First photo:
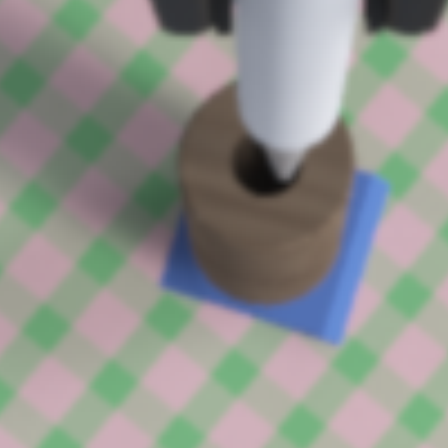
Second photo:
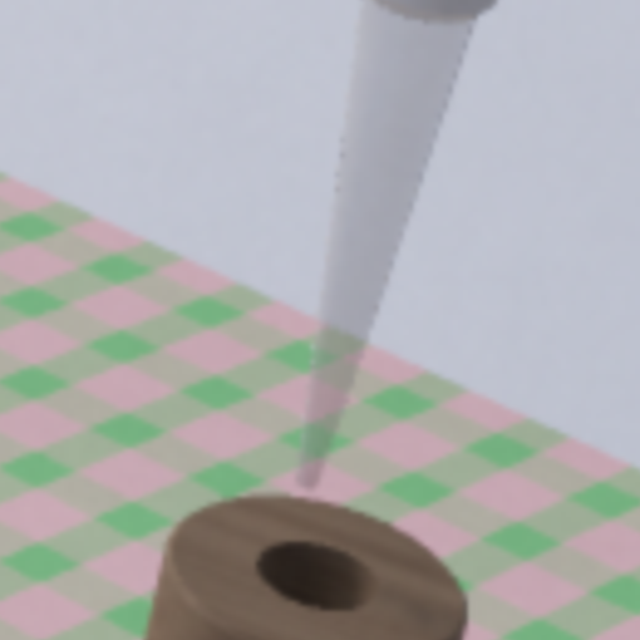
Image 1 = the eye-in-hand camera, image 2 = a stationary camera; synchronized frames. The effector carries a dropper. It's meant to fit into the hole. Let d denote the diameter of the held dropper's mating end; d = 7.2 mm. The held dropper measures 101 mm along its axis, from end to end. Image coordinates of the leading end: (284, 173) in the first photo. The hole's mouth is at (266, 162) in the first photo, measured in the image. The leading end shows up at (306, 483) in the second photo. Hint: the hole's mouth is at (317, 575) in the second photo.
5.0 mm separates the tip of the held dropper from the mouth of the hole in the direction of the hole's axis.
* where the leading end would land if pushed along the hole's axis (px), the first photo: (283, 184)
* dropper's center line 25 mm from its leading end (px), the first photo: (287, 123)
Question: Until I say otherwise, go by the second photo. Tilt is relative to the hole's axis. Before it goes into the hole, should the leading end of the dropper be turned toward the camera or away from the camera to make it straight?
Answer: away
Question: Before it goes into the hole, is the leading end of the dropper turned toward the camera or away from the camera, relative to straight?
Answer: toward
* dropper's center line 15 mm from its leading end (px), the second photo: (356, 272)
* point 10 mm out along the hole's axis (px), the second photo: (350, 440)
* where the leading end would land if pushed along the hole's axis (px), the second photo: (290, 549)
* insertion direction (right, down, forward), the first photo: [0.02, 0.05, 1.00]
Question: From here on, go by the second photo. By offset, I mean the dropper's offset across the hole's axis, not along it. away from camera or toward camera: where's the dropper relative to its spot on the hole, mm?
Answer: away from camera, 2.3 mm
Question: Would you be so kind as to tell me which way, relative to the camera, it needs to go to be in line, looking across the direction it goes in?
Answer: Toward the camera
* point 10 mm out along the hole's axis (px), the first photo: (266, 138)
